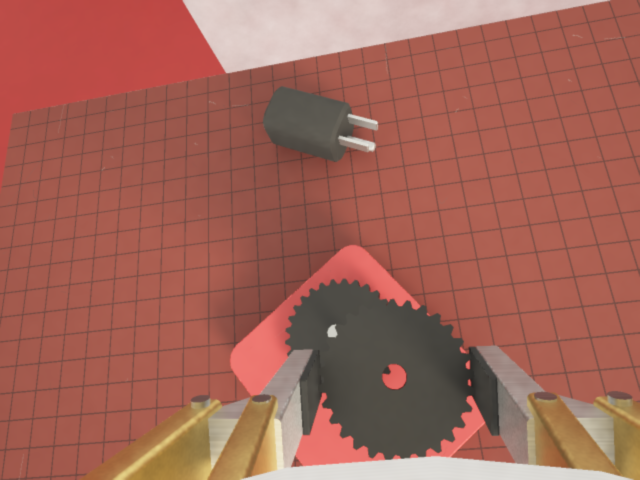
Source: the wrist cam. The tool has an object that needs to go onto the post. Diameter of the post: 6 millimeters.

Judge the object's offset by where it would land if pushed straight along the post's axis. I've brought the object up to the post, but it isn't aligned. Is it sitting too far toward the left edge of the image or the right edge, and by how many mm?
The right edge, 22.2 mm

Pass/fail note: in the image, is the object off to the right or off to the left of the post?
Off to the right

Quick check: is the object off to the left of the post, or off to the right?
It's off to the right.

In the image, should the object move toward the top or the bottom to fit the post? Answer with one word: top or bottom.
top

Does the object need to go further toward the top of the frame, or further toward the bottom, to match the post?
Further toward the top
